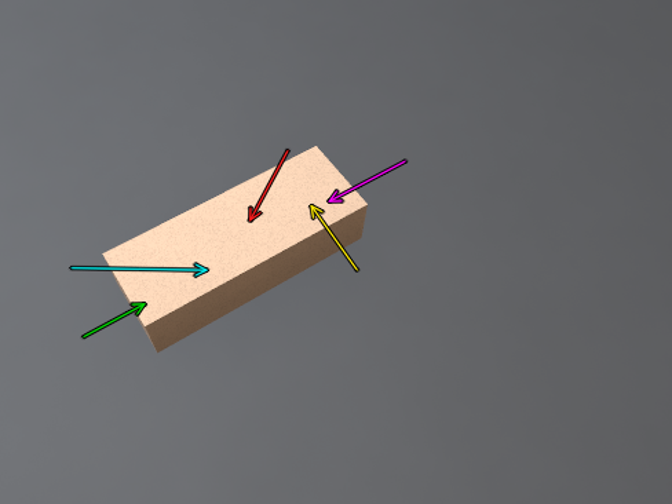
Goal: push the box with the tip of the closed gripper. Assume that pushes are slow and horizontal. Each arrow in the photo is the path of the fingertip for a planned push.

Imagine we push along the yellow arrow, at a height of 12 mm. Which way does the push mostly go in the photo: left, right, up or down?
up

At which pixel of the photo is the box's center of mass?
(239, 245)

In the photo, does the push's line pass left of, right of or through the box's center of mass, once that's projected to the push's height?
Right of it

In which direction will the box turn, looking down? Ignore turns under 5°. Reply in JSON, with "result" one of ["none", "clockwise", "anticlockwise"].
{"result": "anticlockwise"}
